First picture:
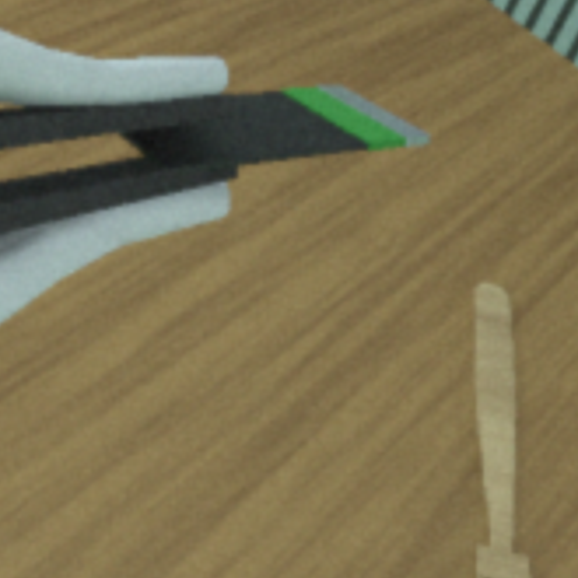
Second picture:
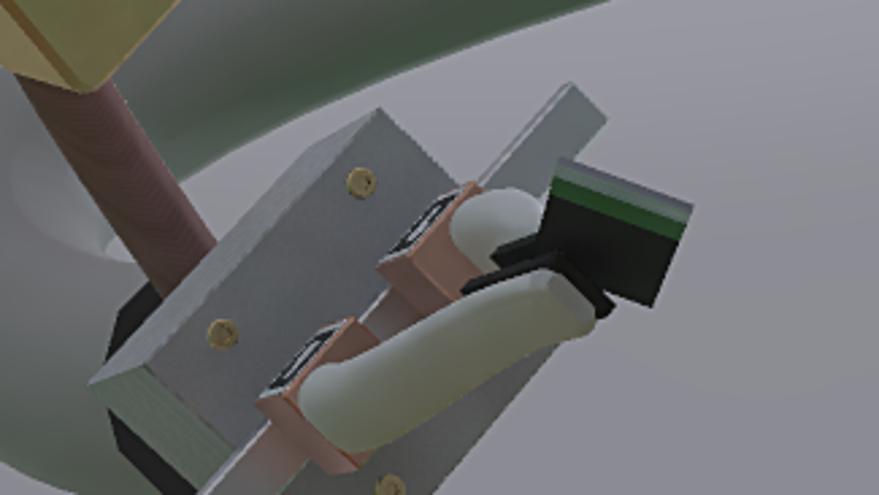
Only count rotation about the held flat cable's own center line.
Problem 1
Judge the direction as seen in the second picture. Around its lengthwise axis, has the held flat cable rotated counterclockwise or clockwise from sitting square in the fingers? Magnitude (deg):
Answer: 19° counterclockwise
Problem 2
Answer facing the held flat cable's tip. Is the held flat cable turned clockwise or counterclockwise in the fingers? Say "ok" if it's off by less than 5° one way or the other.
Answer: counterclockwise
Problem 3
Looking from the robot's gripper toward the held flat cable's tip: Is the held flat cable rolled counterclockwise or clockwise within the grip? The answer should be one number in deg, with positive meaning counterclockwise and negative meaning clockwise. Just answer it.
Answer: -19
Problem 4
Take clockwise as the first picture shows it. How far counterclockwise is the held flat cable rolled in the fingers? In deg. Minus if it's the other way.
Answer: -19
